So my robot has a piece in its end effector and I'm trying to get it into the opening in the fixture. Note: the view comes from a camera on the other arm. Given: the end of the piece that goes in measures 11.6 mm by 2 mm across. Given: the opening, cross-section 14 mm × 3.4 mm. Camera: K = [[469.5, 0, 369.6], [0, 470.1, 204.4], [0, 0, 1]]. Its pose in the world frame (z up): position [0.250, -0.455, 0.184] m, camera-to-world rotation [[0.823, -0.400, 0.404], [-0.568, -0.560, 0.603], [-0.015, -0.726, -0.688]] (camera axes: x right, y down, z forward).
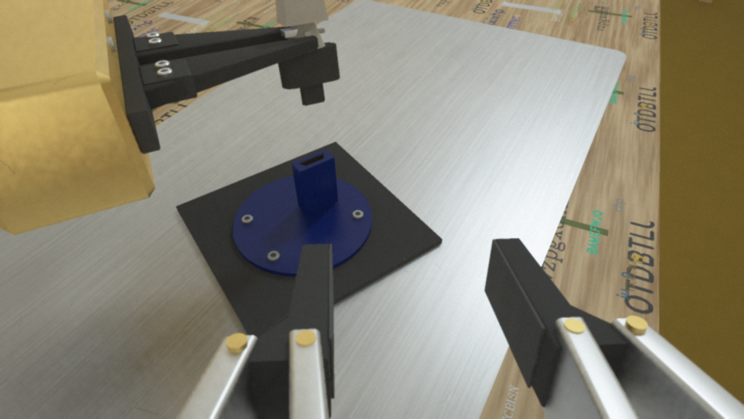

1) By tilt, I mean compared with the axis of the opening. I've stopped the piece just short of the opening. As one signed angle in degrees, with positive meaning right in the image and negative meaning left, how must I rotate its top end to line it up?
2°
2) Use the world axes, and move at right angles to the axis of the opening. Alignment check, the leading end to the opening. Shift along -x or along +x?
-x
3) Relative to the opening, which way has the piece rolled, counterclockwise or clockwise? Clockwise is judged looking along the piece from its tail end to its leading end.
clockwise
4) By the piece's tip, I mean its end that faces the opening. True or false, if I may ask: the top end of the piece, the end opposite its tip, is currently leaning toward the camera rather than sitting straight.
False
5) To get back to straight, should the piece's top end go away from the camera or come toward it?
Toward
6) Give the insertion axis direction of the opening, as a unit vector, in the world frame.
[0.00, 0.00, -1.00]
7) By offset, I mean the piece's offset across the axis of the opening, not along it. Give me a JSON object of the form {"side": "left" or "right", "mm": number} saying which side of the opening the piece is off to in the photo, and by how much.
{"side": "right", "mm": 4.0}
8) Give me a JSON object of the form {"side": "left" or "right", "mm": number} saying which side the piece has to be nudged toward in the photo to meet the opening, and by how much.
{"side": "left", "mm": 4.0}
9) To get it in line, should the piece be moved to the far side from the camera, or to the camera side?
To the camera side, 5.0 mm.
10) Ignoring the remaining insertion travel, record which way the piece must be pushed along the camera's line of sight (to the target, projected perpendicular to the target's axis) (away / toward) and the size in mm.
Toward, 5.0 mm
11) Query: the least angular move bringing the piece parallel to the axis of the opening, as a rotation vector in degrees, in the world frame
[13, -4, 0]
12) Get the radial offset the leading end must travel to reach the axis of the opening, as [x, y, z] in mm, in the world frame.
[-5.7, -2.7, 0.0]
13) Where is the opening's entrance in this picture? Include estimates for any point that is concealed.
(313, 159)
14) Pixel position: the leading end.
(314, 103)
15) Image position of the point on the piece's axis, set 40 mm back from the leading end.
(301, 13)
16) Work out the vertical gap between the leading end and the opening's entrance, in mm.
29.6 mm
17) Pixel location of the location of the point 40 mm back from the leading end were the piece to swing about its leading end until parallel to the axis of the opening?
(305, 19)
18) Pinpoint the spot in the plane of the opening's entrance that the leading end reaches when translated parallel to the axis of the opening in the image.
(320, 153)
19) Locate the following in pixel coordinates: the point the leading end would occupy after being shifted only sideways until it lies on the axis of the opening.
(306, 109)
